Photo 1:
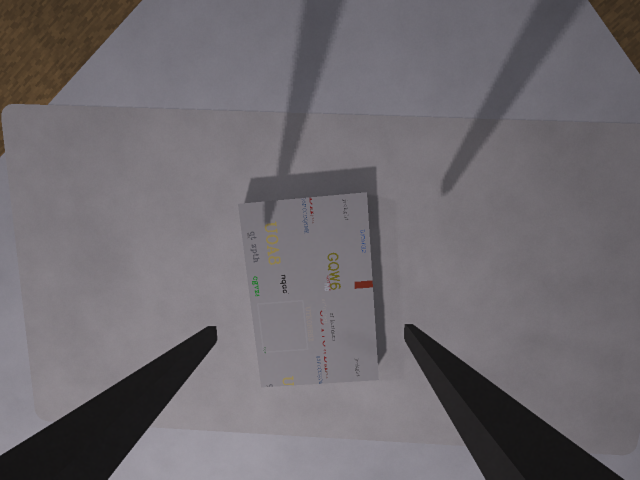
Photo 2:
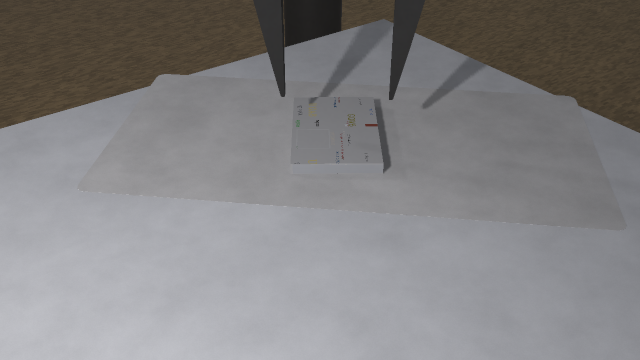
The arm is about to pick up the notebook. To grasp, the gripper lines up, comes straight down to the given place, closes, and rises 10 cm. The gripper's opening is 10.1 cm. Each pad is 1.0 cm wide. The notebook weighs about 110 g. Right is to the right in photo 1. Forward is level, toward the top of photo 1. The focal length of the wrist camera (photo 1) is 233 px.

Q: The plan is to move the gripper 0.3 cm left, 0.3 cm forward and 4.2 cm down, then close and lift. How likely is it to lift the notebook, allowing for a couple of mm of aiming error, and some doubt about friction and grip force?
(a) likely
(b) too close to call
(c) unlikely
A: a
